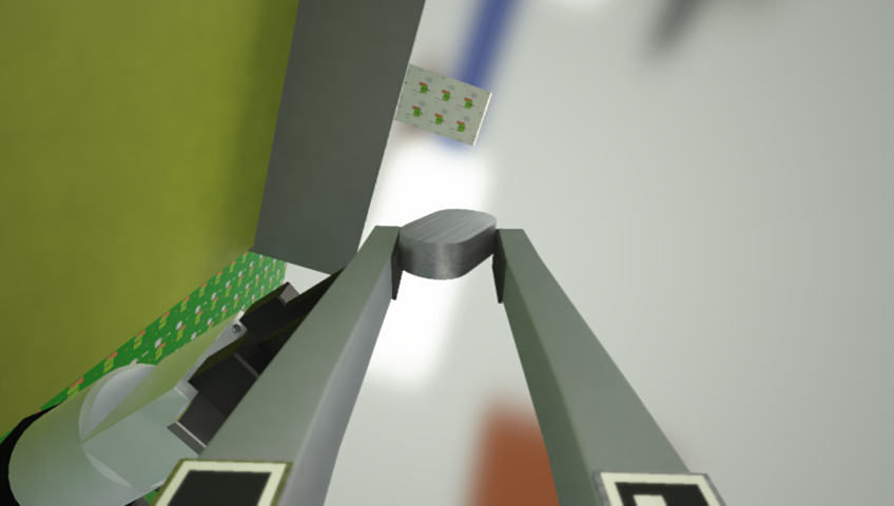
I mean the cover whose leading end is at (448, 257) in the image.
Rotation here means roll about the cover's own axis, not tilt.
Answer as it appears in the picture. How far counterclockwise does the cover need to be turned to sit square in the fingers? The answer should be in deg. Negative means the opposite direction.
28
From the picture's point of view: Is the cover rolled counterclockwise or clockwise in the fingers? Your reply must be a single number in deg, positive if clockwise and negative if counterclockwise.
28
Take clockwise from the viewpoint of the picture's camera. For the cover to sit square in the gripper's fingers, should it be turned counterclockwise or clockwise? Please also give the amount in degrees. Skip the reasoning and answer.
counterclockwise, 28°
